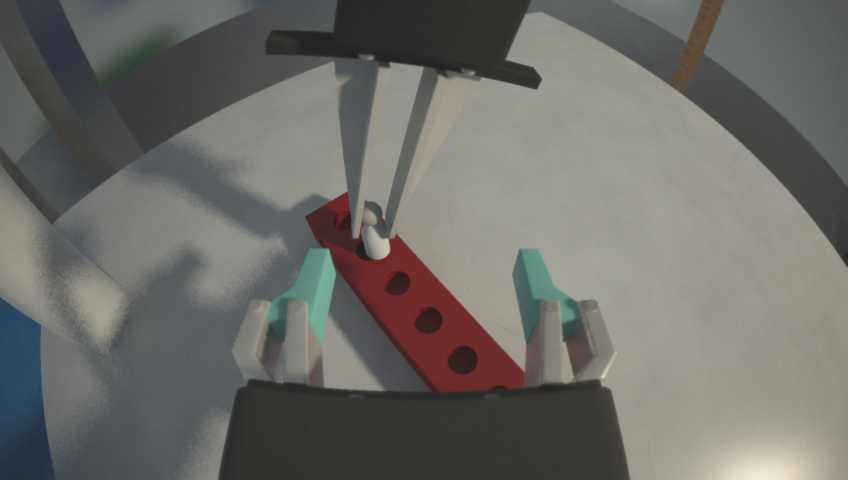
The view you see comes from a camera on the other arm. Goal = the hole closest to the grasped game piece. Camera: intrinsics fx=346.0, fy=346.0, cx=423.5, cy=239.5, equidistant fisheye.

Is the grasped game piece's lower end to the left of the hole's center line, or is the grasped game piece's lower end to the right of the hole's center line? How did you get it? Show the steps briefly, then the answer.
Leading end at [378, 250], hole at [368, 249]
Gap along the axis ≈ 2.4 mm
Pushed straight in, it lands at [378, 252]
Its miss has a component of 8.6 px to the right
Scale that way ≈ 1.63 px/mm
Offset = 8.6 / 1.63 = 5.3 mm
=> Right

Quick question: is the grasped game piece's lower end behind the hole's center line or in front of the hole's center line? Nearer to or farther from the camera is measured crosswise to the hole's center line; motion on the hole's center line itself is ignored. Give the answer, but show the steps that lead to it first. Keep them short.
Leading end at [378, 250], hole at [368, 249]
Gap along the axis ≈ 2.4 mm
Pushed straight in, it lands at [378, 252]
Its miss has a component of 5.1 px toward the viewer
Scale that way ≈ 1.37 px/mm
Offset = 5.1 / 1.37 = 3.7 mm
=> In front

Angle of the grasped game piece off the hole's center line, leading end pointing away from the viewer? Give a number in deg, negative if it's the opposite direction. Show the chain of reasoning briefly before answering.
Leading end at [378, 250]
30 mm back along its center line: [370, 216]
If it were straight, that would be at [371, 220]
The difference has a component of 4.9 px away from the viewer
At about 1.47 px/mm, that's 4.9 / 1.47 = 3.3 mm
Its back end leans asin(3.3 / 30) = 6° that way, so its leading end points toward the viewer
=> -6
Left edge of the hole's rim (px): [356, 252]
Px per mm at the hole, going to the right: 1.6
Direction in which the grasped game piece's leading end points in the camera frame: [0.03, 0.64, 0.77]
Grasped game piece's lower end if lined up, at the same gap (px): [368, 247]
